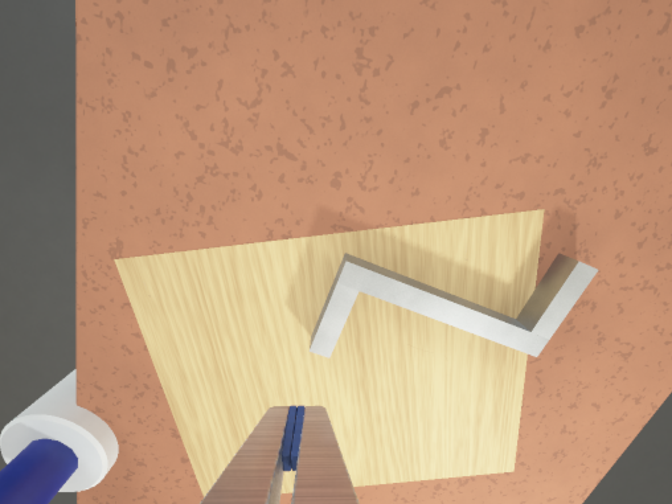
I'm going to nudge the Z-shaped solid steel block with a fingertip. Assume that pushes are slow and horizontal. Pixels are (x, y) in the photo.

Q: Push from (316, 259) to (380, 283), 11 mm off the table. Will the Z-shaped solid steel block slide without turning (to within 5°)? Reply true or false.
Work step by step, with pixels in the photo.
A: In the photo, it goes mostly right.
The center of mass is at (443, 306).
The push's line passes through the center of mass.
Pushing right, through the center of mass, slides it with almost no turn.
Answer: true
